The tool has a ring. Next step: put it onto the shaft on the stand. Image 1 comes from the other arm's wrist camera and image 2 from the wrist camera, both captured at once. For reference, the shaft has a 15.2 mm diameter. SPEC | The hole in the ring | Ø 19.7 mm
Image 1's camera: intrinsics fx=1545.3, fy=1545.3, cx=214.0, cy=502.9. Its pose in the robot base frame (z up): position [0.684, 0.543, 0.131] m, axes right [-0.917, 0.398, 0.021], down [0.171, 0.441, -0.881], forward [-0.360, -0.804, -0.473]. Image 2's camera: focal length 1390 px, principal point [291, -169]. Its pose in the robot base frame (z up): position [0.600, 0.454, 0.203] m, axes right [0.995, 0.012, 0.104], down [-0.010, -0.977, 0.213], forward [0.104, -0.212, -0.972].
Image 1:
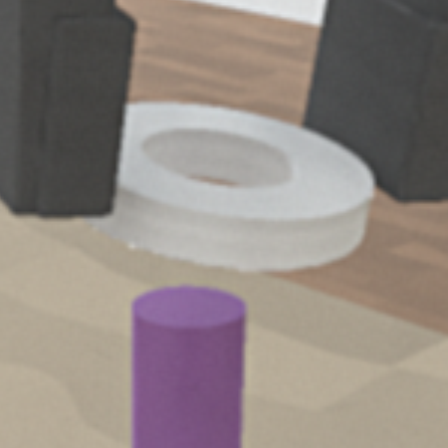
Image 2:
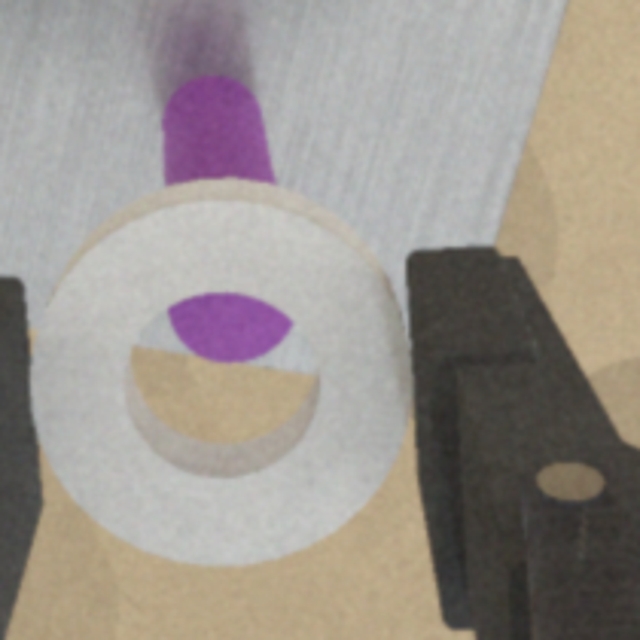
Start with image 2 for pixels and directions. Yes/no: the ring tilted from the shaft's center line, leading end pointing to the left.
No

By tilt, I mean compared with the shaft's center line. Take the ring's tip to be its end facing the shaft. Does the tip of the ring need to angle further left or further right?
Further left

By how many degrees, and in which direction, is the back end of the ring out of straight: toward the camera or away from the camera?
7°, toward the camera

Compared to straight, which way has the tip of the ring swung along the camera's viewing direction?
Away from the camera

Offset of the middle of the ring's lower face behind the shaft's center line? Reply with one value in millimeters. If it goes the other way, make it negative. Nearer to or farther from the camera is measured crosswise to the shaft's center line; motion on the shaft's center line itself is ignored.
-3

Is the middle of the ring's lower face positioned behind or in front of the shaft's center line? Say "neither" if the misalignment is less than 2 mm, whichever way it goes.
In front

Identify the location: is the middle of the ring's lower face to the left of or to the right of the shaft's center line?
Left
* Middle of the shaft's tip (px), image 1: [188, 306]
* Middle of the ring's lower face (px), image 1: [212, 206]
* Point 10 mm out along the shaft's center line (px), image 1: [189, 232]
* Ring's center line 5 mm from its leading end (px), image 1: [218, 168]
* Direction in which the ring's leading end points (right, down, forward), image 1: [-0.15, 0.84, 0.52]
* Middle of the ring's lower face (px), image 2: [224, 354]
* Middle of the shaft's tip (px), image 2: [233, 304]
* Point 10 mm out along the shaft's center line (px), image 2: [239, 354]
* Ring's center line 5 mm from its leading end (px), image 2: [222, 378]
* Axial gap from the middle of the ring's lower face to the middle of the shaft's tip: 14 mm
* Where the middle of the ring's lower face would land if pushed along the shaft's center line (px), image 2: [217, 284]
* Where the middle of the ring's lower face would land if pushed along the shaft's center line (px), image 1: [210, 311]
